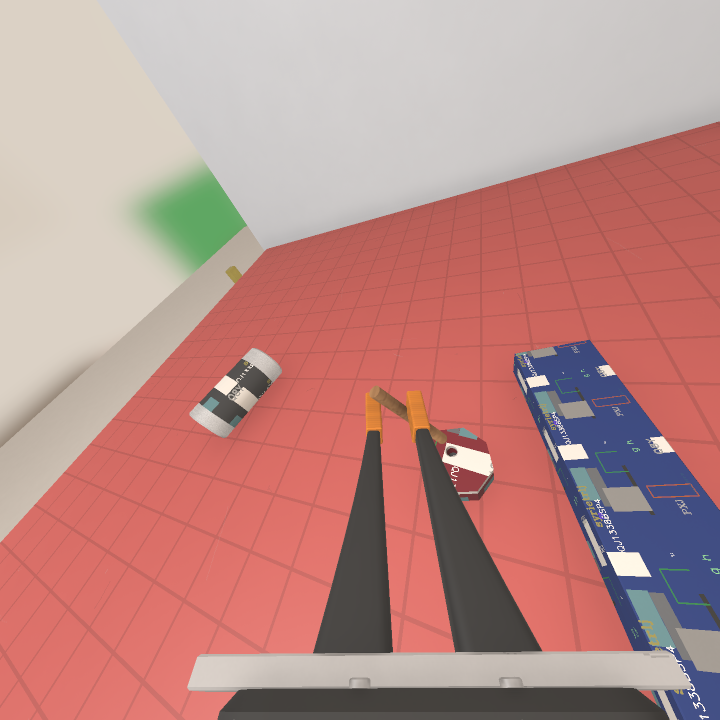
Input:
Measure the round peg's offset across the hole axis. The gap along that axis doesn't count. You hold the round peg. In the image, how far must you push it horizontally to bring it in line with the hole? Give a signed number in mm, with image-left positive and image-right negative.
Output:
-3.4 mm
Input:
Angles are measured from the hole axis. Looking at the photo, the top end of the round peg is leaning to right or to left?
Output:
left
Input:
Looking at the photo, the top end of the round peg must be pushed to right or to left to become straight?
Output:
right
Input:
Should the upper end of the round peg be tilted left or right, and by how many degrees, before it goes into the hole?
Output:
Right, 21 degrees
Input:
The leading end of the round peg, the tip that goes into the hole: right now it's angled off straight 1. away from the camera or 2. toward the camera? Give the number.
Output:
2
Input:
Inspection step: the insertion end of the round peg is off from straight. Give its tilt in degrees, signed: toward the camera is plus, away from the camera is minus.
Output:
3°
